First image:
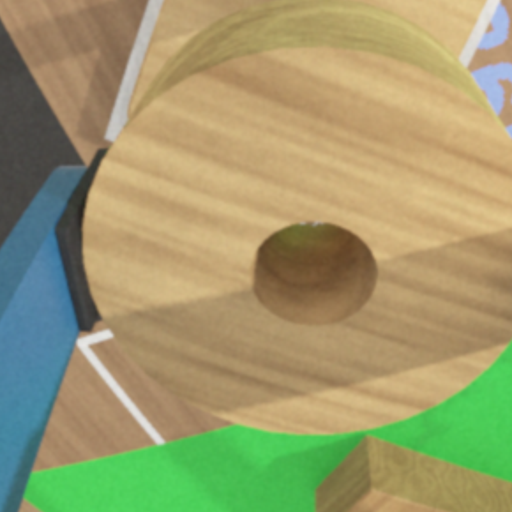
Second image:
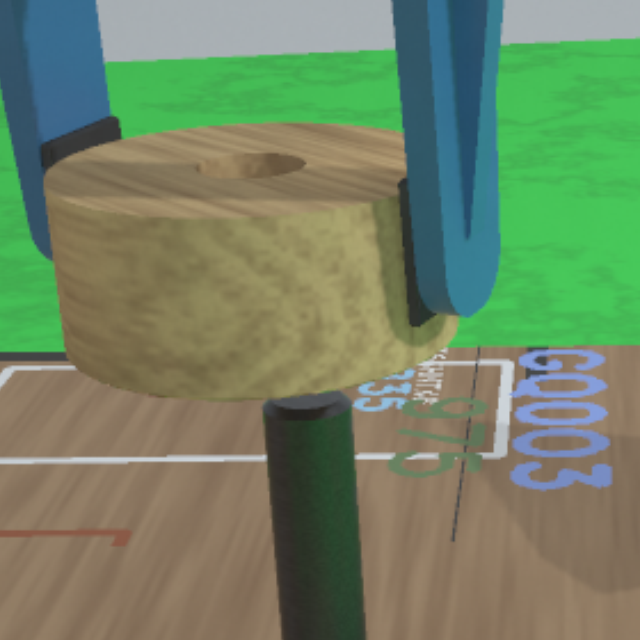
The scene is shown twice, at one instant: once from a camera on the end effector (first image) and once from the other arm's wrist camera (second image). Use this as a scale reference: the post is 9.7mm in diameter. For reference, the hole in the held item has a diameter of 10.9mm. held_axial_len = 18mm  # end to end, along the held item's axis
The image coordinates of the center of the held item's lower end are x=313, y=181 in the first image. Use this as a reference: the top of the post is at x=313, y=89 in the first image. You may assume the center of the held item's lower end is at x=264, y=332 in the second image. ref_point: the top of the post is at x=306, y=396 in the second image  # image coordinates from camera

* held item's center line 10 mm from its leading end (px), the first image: x=313, y=229
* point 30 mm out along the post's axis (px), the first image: x=313, y=223
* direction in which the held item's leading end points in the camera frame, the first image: [0.01, -0.41, 0.91]
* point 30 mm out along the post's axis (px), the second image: x=286, y=123
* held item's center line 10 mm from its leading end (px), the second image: x=257, y=239
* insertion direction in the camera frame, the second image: [0.01, 0.92, 0.39]
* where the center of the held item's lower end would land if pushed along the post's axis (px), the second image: x=271, y=417
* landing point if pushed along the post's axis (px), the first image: x=313, y=144
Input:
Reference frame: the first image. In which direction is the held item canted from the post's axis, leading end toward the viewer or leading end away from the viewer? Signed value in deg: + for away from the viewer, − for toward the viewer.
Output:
0
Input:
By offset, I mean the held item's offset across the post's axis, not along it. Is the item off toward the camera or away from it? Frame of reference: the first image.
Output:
away
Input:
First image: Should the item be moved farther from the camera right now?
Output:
No
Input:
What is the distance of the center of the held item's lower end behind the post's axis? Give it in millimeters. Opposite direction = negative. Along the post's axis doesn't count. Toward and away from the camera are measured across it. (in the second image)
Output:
-5.8
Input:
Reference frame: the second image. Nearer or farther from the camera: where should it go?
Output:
farther
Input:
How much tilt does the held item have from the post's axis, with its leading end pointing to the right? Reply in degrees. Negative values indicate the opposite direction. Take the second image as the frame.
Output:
0
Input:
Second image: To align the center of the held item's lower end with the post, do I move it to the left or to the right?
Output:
right
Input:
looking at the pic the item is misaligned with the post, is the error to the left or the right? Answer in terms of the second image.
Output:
to the left
